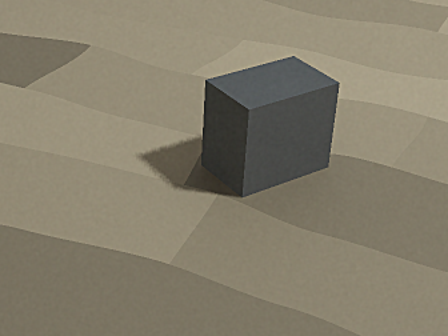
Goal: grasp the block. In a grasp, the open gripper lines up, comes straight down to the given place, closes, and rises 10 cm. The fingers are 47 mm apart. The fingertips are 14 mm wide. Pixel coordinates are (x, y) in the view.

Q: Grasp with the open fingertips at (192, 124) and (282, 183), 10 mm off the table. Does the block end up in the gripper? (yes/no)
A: yes
